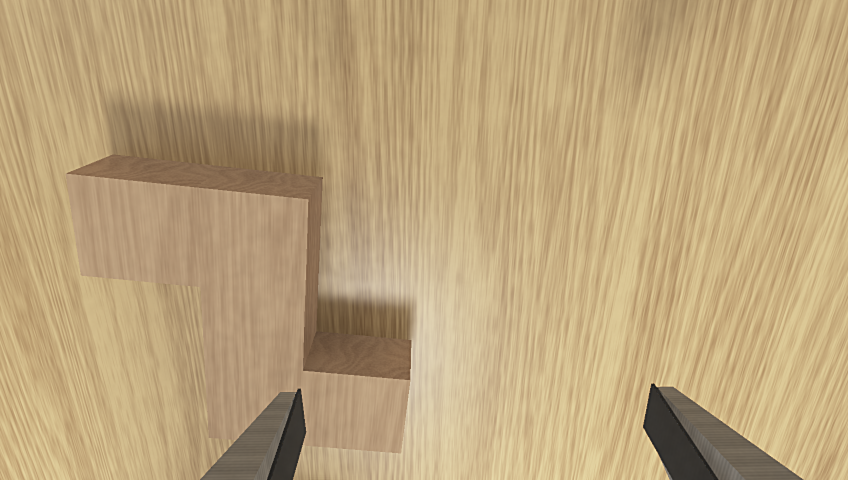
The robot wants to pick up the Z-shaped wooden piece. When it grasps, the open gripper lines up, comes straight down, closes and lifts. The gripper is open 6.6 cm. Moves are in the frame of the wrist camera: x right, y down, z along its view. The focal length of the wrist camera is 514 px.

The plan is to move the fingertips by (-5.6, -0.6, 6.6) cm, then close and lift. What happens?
It's held firmly, and lifts cleanly.

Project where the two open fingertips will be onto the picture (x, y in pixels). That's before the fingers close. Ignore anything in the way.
(177, 324) and (384, 321)

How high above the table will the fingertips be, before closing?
1.0 cm

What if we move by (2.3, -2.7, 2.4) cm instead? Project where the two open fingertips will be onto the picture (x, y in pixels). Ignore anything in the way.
(423, 266) and (699, 262)
